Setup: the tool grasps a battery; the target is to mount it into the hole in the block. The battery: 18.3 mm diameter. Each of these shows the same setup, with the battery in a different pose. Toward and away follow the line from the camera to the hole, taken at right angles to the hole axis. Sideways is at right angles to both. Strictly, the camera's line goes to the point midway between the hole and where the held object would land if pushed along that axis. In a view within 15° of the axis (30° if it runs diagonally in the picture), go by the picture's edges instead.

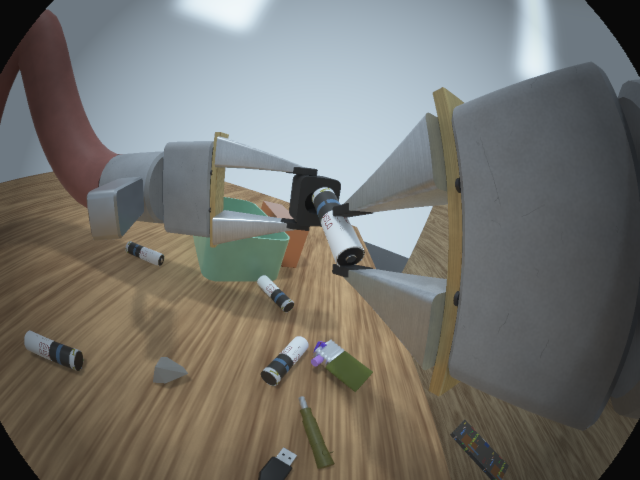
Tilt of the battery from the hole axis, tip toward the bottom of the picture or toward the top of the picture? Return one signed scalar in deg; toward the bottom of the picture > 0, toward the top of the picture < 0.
-21
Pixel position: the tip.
(323, 197)
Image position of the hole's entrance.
(316, 203)
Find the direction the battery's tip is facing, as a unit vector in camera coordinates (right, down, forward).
[-0.23, -0.70, 0.67]
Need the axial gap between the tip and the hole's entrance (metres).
0.014 m

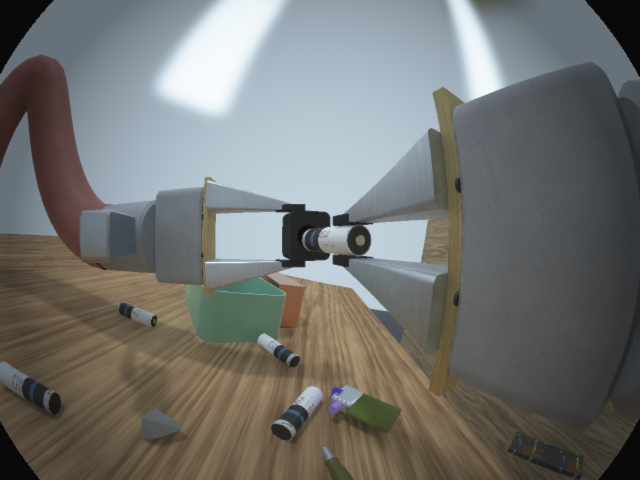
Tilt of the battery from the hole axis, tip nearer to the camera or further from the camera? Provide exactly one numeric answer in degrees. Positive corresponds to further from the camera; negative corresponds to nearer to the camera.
-2
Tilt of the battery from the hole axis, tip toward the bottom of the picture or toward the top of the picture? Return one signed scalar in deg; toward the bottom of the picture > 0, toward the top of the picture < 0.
0
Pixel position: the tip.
(312, 240)
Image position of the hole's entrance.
(308, 236)
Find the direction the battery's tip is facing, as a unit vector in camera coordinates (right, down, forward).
[-0.44, -0.03, 0.90]
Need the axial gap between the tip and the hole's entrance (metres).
0.008 m

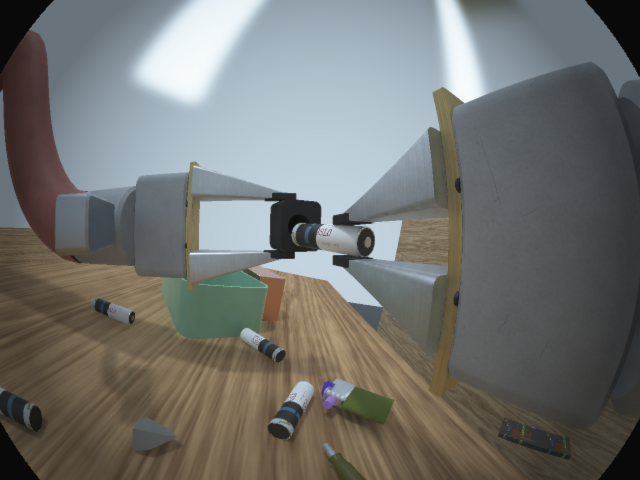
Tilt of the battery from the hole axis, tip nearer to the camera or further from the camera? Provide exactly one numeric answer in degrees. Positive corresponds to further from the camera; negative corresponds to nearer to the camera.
-9
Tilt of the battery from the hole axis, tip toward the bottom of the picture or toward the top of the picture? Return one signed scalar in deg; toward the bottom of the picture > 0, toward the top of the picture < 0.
-3
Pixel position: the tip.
(301, 234)
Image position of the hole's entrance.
(299, 226)
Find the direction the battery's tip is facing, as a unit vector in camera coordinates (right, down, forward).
[-0.64, -0.11, 0.76]
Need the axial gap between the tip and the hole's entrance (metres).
0.006 m

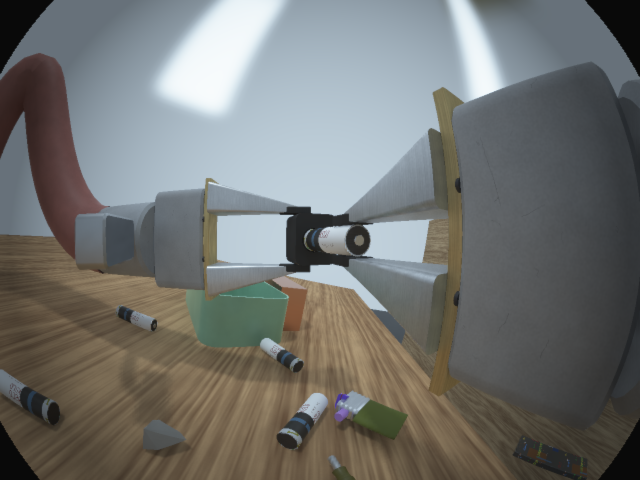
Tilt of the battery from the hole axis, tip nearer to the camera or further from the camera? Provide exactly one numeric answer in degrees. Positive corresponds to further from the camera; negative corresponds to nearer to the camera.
0
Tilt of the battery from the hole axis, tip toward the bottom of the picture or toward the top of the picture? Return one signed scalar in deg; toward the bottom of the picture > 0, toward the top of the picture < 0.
0
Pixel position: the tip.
(314, 240)
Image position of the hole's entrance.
(313, 240)
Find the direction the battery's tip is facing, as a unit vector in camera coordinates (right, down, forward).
[-0.40, -0.03, 0.91]
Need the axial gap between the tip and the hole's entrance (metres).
0.000 m

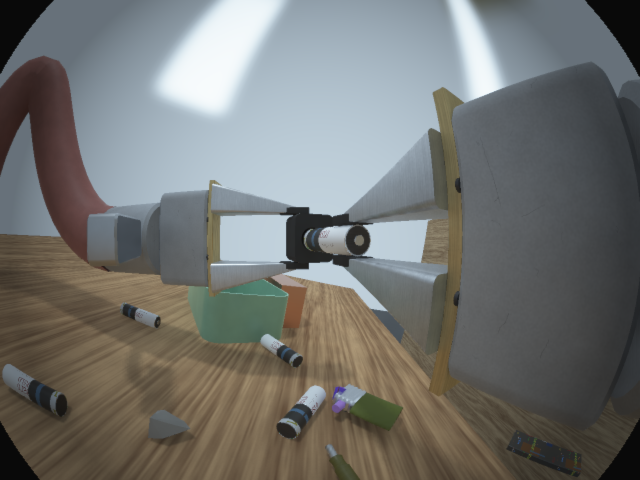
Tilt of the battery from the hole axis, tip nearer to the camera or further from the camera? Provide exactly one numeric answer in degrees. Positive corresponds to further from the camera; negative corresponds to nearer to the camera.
0
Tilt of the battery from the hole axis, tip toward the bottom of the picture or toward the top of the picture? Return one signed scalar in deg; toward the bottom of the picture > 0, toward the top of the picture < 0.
0
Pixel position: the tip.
(314, 240)
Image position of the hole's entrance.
(312, 238)
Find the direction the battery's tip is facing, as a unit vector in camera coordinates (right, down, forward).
[-0.40, -0.03, 0.91]
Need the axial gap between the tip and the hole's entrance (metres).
0.010 m

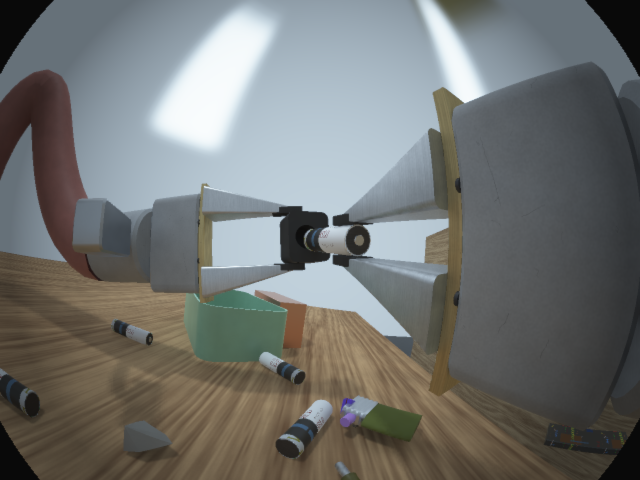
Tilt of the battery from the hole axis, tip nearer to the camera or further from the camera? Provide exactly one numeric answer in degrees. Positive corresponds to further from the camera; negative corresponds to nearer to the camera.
3
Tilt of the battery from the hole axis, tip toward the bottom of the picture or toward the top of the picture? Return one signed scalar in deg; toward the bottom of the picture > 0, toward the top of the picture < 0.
-8
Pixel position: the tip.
(314, 240)
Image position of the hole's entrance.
(307, 236)
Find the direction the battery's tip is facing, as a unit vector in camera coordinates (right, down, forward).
[-0.40, -0.03, 0.91]
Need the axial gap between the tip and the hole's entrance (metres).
0.004 m

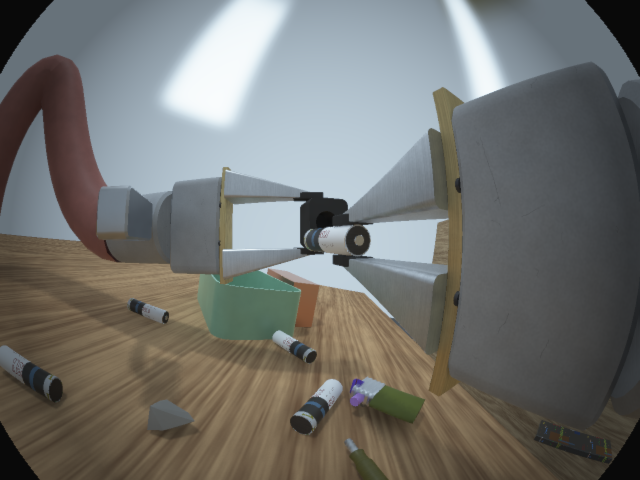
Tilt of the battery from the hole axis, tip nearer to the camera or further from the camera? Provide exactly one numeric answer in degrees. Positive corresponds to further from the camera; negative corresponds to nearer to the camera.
-2
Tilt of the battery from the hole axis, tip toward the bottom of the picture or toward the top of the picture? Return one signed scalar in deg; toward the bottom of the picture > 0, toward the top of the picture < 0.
-3
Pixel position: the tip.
(314, 240)
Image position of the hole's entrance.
(327, 222)
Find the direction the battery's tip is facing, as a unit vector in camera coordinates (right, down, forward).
[-0.40, -0.03, 0.91]
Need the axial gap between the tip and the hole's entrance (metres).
0.002 m

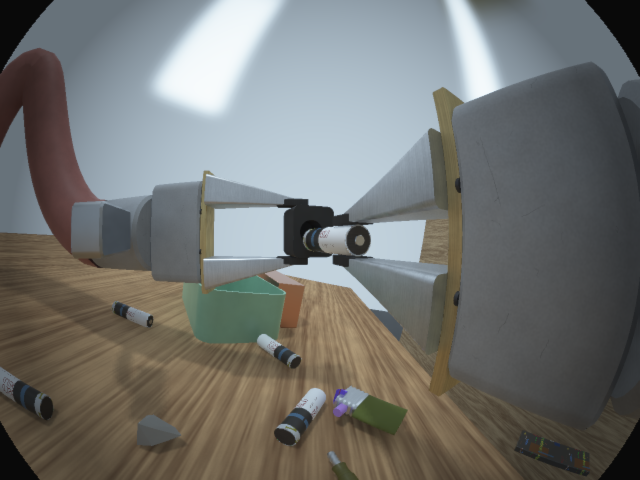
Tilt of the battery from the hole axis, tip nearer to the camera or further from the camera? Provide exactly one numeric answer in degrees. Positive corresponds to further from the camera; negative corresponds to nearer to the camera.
0
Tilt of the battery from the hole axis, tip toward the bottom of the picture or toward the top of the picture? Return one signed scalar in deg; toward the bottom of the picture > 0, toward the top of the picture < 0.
0
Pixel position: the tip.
(313, 240)
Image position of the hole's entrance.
(311, 232)
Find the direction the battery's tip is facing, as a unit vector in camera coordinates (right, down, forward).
[-0.42, -0.03, 0.91]
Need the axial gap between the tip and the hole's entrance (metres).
0.000 m
